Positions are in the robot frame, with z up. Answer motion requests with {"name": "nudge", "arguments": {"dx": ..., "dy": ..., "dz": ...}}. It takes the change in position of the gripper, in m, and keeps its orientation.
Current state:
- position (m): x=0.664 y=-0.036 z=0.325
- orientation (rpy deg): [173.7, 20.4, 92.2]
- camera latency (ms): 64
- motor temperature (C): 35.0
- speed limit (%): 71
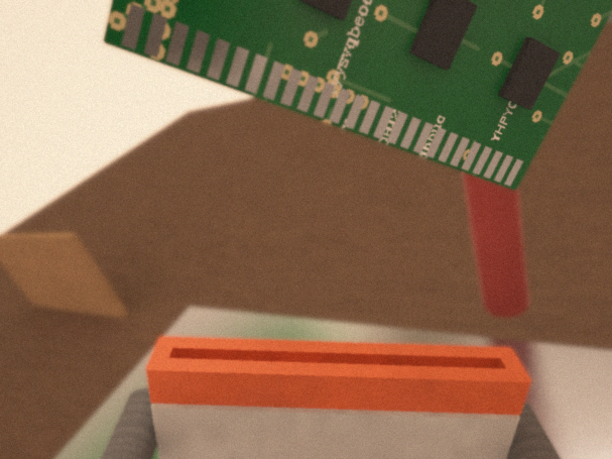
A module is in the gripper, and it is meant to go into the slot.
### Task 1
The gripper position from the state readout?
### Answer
x=0.664 y=-0.036 z=0.325
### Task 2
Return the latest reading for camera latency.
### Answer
64 ms
